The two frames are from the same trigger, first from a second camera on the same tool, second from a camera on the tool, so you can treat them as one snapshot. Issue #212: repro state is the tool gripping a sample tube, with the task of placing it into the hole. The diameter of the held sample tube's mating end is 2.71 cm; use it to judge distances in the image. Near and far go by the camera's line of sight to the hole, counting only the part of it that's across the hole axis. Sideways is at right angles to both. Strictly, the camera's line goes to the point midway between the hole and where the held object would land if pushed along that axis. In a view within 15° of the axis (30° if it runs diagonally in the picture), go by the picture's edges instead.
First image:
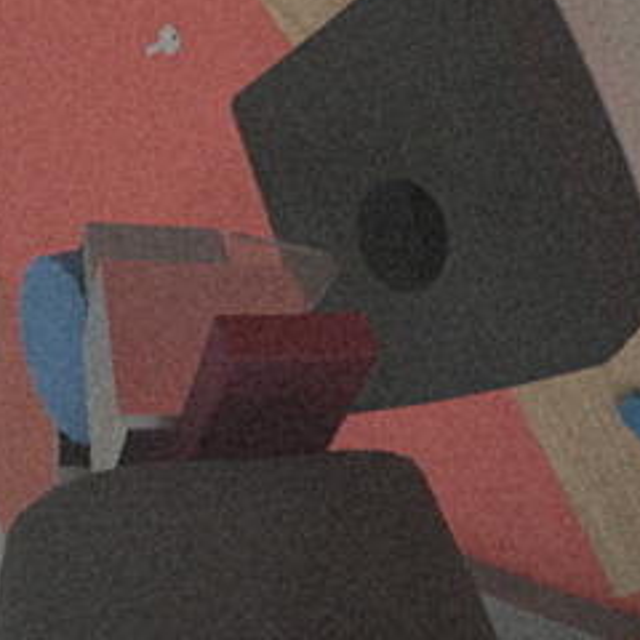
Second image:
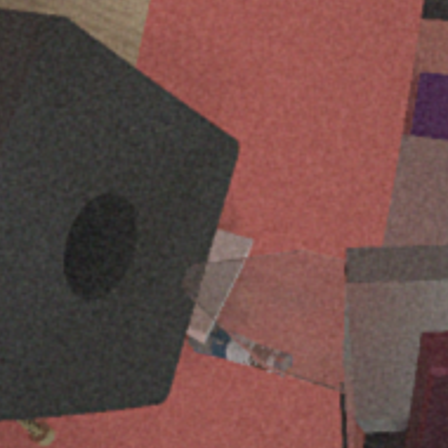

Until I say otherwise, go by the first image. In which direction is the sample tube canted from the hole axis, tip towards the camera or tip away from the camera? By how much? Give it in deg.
0°

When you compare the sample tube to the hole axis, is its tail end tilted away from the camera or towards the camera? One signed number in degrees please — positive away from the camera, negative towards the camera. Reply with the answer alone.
0
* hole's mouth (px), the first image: (400, 236)
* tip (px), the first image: (325, 267)
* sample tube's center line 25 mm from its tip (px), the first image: (237, 298)
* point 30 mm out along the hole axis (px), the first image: (314, 268)
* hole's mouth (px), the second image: (102, 247)
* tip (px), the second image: (190, 278)
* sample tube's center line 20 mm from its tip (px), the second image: (269, 304)
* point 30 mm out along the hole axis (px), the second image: (204, 282)
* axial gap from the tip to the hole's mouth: 26.7 mm
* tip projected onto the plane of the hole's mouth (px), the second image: (101, 246)
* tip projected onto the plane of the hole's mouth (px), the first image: (400, 238)
